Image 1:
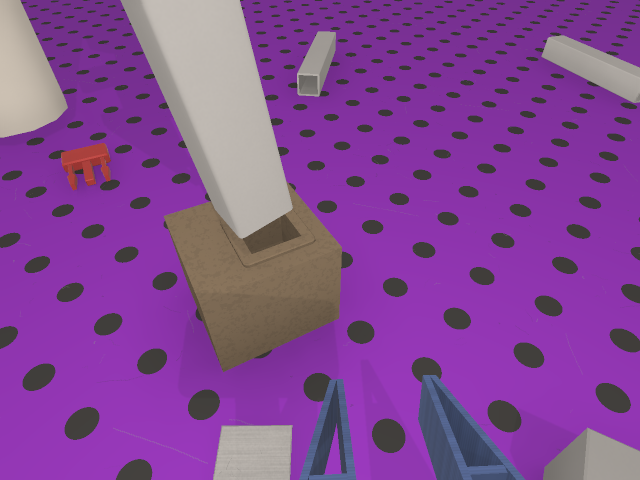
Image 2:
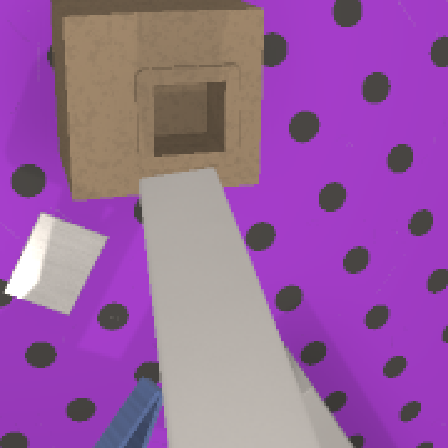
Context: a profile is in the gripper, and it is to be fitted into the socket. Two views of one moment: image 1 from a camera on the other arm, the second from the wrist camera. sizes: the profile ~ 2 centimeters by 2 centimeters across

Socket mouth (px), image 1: [266, 229]
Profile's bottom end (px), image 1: [253, 207]
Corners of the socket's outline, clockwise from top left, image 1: [232, 222], [279, 206], [301, 235], [251, 254]
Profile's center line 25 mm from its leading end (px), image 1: [230, 143]
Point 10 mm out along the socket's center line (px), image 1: [263, 209]
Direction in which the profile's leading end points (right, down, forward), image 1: [0.14, 0.67, 0.73]
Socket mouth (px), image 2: [190, 119]
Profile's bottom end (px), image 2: [181, 208]
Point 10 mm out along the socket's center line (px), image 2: [199, 128]
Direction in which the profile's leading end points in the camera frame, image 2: [-0.04, -0.42, 0.91]
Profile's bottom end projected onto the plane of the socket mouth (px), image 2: [160, 175]
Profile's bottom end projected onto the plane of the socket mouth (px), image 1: [261, 262]
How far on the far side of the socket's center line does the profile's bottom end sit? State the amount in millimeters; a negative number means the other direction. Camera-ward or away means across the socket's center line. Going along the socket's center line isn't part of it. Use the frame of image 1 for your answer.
-18
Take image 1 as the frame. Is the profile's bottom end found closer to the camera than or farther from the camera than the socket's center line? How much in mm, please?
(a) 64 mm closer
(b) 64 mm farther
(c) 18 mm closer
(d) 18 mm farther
c
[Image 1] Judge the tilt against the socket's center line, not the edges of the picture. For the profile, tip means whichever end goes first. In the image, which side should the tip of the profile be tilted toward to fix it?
Left
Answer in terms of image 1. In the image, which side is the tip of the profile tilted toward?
Right
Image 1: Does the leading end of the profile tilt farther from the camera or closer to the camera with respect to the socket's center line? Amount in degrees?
3° farther
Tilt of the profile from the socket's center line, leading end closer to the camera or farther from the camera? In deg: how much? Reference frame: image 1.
3° farther
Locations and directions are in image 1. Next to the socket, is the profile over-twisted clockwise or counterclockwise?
counterclockwise
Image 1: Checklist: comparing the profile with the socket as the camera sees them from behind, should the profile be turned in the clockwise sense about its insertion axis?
Yes
